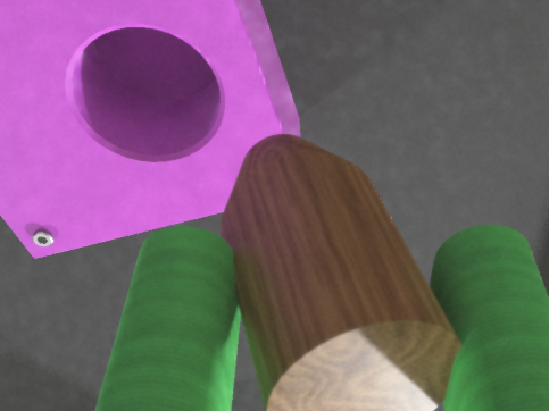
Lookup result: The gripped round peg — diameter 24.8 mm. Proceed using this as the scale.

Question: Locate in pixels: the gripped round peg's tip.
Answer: (278, 165)
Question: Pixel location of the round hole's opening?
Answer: (146, 98)
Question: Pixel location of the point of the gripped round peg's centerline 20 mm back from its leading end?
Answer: (309, 242)
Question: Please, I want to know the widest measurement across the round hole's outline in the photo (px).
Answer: 152
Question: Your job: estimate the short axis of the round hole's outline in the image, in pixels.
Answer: 124
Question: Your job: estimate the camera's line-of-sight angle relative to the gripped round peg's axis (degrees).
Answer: 38
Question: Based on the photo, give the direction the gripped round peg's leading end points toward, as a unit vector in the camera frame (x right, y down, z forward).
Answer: [-0.27, -0.65, 0.71]
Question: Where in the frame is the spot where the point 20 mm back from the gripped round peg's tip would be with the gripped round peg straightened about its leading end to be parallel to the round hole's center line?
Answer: (281, 245)
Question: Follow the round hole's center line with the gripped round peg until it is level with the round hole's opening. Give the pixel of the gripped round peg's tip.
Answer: (277, 115)
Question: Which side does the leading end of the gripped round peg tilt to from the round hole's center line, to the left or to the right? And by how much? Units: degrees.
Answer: 12° left
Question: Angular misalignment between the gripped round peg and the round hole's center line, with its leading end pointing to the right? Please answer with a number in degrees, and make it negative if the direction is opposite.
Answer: -12
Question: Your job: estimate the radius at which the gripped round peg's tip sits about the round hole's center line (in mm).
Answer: 24
